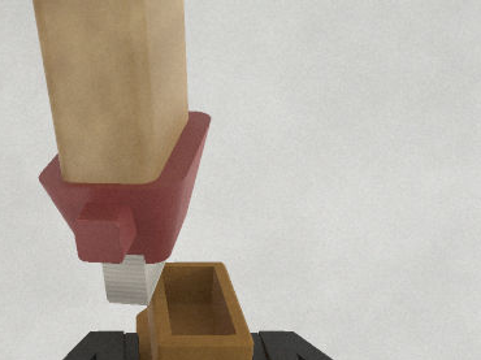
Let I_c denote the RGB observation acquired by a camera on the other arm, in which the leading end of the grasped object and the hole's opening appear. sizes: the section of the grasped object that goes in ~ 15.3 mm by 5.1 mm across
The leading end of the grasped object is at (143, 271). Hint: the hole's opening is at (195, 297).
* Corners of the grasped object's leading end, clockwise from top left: (138, 242), (172, 244), (148, 305), (109, 302)
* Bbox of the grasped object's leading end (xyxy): [109, 242, 172, 305]
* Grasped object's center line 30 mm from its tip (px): (118, 23)
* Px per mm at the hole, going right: 8.1
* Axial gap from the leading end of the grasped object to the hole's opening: 1.2 mm
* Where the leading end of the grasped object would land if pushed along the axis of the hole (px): (142, 280)

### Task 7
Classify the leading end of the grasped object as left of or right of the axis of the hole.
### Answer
Left

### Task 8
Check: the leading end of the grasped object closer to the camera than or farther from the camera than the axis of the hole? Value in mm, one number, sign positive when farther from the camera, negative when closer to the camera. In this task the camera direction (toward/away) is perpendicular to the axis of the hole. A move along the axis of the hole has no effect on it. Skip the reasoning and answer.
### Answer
4.1

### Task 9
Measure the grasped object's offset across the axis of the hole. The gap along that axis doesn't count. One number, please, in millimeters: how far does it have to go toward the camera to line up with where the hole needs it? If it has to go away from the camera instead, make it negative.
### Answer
+4.1 mm

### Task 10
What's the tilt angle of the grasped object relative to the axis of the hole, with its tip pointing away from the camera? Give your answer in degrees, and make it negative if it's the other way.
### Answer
6

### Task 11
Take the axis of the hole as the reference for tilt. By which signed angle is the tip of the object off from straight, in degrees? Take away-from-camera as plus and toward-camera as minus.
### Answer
+6°

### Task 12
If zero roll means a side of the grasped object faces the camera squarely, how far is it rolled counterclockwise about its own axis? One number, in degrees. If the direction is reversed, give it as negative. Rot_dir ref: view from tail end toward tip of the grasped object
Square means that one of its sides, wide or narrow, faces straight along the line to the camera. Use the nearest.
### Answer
-17

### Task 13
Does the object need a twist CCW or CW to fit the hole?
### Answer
It needs a 17° twist CCW.

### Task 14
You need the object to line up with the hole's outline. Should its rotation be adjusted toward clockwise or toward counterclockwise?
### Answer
It should be adjusted toward counterclockwise.

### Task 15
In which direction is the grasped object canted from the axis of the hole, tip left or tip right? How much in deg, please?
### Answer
Right, 5°

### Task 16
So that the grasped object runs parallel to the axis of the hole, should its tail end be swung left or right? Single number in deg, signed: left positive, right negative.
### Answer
-5
